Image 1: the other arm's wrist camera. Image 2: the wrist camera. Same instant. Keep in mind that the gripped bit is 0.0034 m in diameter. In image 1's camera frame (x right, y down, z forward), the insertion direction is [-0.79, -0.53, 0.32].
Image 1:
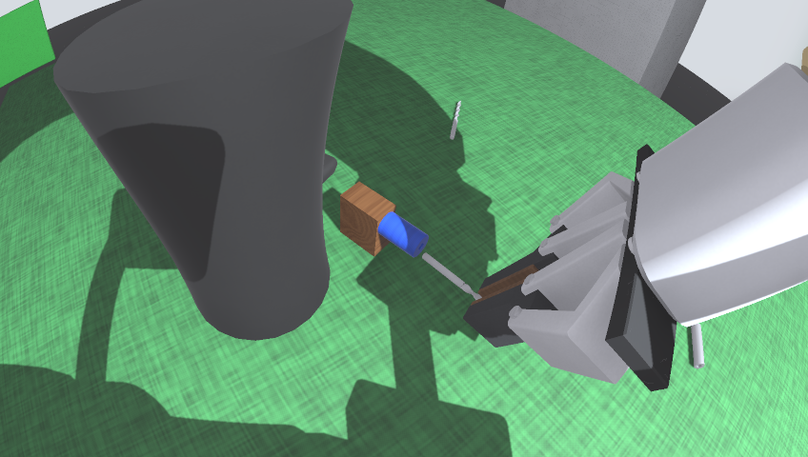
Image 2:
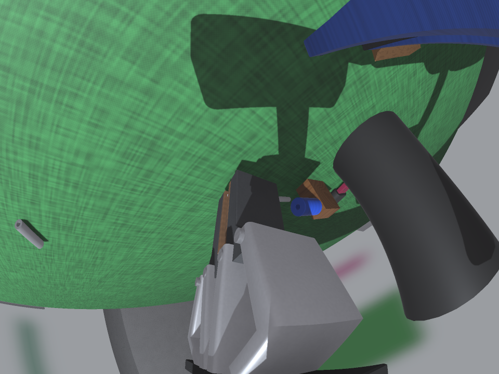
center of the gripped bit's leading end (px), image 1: (423, 255)
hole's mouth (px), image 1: (421, 246)
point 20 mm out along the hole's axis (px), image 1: (455, 269)
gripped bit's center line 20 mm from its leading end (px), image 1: (454, 278)
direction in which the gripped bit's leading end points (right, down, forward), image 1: [-0.70, -0.53, 0.48]
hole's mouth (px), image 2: (297, 206)
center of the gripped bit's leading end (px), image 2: (288, 199)
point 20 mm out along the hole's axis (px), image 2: (277, 207)
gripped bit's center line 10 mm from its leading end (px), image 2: (281, 199)
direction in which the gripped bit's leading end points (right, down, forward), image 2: [0.64, 0.07, 0.76]
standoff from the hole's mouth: 1.5 mm
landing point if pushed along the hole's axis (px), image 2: (290, 199)
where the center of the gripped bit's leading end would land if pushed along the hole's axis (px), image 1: (421, 253)
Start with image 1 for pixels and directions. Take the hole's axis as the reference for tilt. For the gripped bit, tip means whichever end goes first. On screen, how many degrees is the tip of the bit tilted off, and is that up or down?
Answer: 3°, up
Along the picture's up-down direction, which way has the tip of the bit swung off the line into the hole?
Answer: Upward
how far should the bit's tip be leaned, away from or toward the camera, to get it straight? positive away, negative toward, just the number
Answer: -10°
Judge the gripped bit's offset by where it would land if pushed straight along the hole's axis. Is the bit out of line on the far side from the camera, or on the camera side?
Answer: On the far side from the camera, 7.7 mm.
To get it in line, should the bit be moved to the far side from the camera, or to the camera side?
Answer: To the camera side, 7.7 mm.
